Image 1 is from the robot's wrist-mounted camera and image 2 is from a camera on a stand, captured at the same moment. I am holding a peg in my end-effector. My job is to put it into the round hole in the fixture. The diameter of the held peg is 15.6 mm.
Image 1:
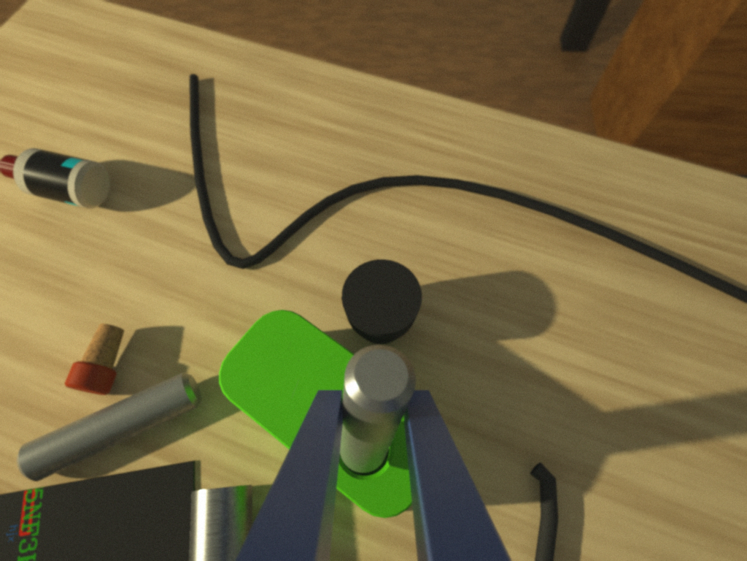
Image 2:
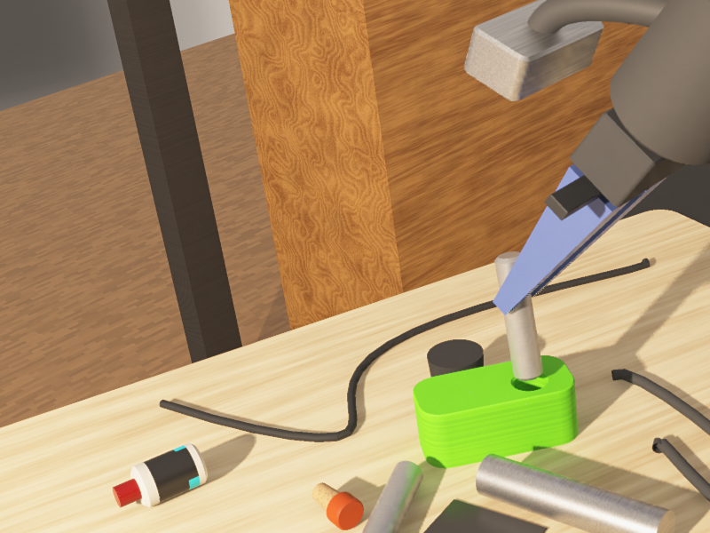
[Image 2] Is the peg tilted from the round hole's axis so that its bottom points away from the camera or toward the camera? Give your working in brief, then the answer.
If it were straight, the peg would be seen about 59° from end-on
It's seen about 68° from end-on
Its back end leans 68 - 59 = 9° away from the camera, so its bottom points toward the camera
Answer: Toward
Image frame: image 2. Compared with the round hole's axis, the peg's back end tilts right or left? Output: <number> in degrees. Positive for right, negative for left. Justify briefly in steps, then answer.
Bottom at (529, 376)
50 mm back along its center line: (514, 287)
If it were straight, that would be at (521, 292)
The difference has a component of 6.9 px left
At about 1.96 px/mm, that's 6.9 / 1.96 = 3.5 mm
Its back end leans asin(3.5 / 50) = 4° that way, so its bottom points right
Answer: -4
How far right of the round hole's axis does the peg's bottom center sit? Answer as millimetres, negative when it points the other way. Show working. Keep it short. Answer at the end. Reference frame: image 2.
Bottom at (529, 376), round hole at (529, 381)
Gap along the axis ≈ 3.3 mm
Pushed straight in, it lands at (529, 381)
Its miss has a component of 0.1 px left
Scale that way ≈ 1.9 px/mm
Offset = 0.1 / 1.9 = 0.1 mm
Answer: -0.1
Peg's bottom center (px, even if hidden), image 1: (362, 449)
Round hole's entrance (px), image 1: (364, 448)
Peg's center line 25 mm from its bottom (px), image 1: (367, 428)
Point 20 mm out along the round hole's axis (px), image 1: (363, 443)
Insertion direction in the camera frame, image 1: [0.00, 0.40, 0.91]
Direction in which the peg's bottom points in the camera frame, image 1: [-0.08, 0.54, 0.84]
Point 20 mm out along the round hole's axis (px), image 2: (526, 348)
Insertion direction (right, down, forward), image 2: [0.14, 0.90, 0.42]
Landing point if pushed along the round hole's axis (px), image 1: (363, 449)
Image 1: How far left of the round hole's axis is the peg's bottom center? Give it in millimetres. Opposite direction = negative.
+0.7
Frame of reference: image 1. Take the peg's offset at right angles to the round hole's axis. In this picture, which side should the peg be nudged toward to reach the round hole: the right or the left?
It should be nudged toward the right.
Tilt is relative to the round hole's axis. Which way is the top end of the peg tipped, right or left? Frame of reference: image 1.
It's tipped right.
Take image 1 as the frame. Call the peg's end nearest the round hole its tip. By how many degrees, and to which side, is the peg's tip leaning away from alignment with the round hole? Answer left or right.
4 degrees, left
